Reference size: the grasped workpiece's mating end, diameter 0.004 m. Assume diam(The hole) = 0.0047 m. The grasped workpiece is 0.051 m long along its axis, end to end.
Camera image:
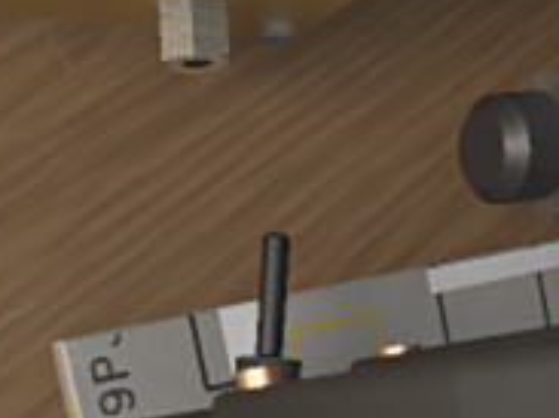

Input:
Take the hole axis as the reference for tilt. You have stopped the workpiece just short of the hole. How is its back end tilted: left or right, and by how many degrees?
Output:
Left, 7.1°
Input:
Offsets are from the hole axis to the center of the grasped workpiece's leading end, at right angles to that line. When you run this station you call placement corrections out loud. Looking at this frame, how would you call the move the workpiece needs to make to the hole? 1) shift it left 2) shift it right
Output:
1
